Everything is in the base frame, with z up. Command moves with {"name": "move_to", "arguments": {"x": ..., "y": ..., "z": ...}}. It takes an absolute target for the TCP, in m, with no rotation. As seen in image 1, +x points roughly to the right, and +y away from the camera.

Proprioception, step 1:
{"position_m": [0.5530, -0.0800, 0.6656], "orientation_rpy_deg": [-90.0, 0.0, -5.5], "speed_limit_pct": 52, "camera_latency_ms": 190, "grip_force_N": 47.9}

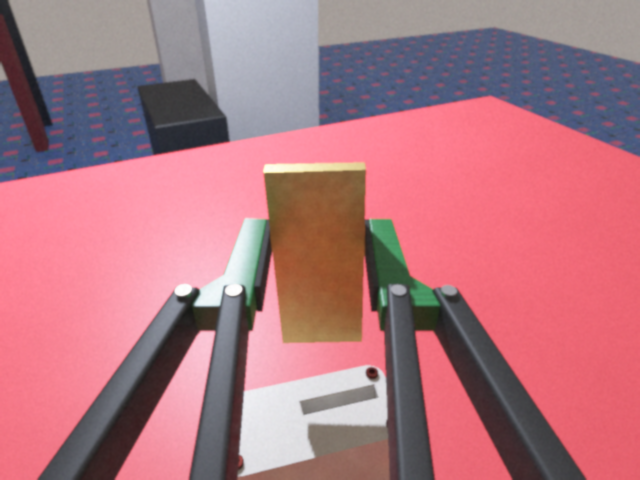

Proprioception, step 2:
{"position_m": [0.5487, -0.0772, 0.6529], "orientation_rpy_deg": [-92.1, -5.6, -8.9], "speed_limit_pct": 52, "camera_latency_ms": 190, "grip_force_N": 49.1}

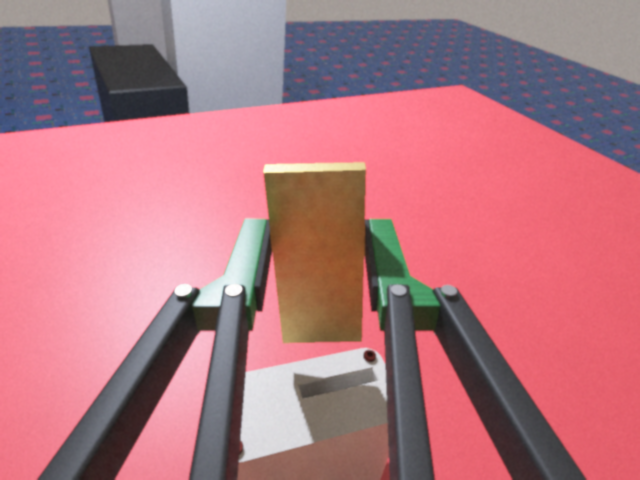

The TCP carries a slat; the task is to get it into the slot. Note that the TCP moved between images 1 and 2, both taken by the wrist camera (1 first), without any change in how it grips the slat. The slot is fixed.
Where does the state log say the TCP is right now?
[0.5487, -0.0772, 0.6529]
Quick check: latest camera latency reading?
190 ms
